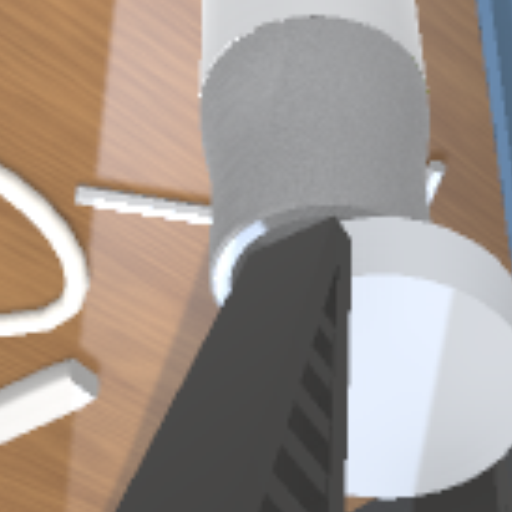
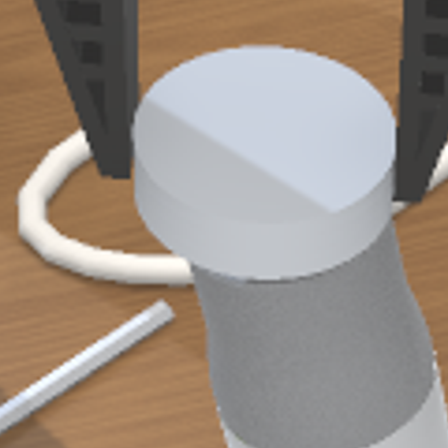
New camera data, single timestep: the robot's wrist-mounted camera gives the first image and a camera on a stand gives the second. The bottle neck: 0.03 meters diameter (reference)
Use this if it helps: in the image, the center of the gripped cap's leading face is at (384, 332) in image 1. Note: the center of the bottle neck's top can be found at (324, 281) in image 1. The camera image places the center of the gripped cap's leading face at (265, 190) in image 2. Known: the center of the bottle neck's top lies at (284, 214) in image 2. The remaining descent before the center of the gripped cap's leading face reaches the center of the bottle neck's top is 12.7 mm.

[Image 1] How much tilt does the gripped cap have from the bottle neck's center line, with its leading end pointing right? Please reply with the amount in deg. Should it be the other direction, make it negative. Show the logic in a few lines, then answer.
Leading end at (384, 332)
10 mm back along its center line: (383, 387)
If it were straight, that would be at (390, 397)
The difference has a component of 6.6 px left
At about 8.44 px/mm, that's 6.6 / 8.44 = 0.8 mm
Its tail end leans asin(0.8 / 10) = 5° that way, so its leading end points right
Answer: 5

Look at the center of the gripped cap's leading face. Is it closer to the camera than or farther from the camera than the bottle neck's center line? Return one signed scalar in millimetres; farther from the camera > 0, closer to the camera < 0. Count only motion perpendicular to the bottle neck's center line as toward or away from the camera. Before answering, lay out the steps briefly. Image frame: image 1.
Image 1: leading end at (384, 332), bottle neck at (324, 281)
Image 2: leading end at (265, 190), bottle neck at (284, 214)
Let g be the gap along the axis, d the offset away from image 1's camera, and s the offset to the right in image 1
s ≈ 7.2 mm
In image 1 it looks 6.6 mm out along the axis: 0.75 g + 0.66 d - 0.02 s = 6.6
In image 2 it looks -1.7 mm across the axis (right is positive): -0.75 d - 0.67 s = -1.7
Solving: g = 12.7 mm, d = -4.2 mm
Answer: -4.2

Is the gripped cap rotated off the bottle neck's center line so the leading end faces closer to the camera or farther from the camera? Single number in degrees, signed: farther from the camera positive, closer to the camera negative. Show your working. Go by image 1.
If it were straight, the gripped cap would be seen about 51° from end-on
It's seen about 41° from end-on
Its tail end leans 51 - 41 = 10° closer to the camera, so its leading end points farther from the camera
Answer: 10
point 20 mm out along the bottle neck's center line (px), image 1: (330, 404)
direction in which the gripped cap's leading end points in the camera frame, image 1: [0.00, -0.61, 0.79]
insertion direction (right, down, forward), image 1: [-0.08, -0.73, 0.67]
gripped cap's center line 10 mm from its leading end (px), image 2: (266, 138)
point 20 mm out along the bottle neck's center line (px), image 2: (259, 112)
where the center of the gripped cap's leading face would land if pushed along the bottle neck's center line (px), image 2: (282, 254)
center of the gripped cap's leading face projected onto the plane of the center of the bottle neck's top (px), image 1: (377, 256)
